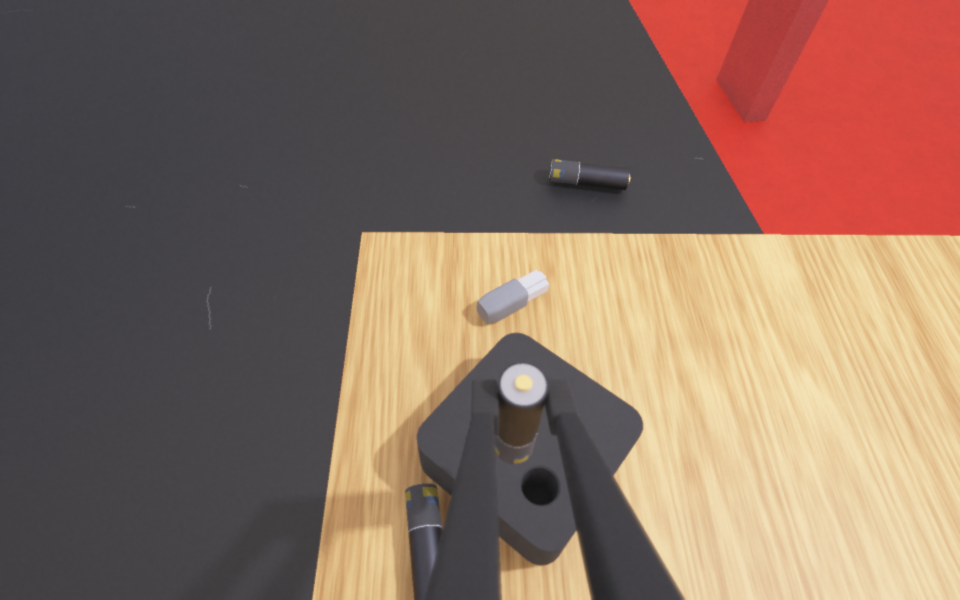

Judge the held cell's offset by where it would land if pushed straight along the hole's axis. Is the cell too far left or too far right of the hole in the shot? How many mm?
Left, 14 mm

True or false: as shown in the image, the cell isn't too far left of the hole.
False
